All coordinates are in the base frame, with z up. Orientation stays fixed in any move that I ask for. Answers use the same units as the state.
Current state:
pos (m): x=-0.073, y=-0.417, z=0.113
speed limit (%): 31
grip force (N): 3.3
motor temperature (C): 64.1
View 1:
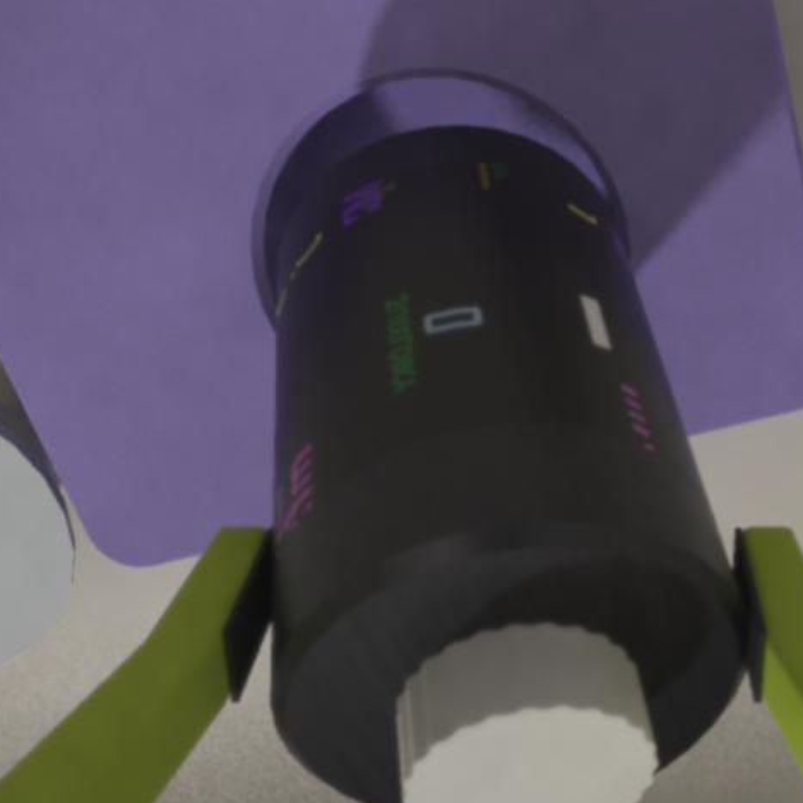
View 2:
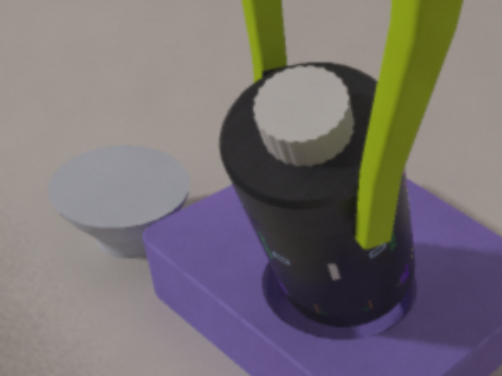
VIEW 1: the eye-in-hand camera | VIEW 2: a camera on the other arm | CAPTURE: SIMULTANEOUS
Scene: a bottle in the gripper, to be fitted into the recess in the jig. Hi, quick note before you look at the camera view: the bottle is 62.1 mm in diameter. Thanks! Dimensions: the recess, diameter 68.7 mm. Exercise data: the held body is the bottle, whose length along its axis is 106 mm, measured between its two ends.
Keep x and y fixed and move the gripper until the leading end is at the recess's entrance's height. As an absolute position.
x=-0.073, y=-0.417, z=0.102

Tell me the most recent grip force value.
3.3 N

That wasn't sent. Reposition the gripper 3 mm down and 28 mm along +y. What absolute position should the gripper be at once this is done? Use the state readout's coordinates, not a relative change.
x=-0.073, y=-0.389, z=0.110
